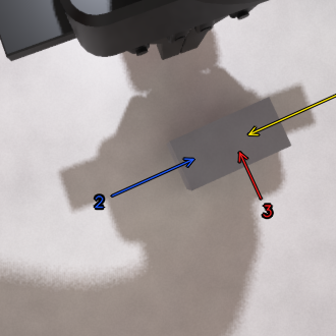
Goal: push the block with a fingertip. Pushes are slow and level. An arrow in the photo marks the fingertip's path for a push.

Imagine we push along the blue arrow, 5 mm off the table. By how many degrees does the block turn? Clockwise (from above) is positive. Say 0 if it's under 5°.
0
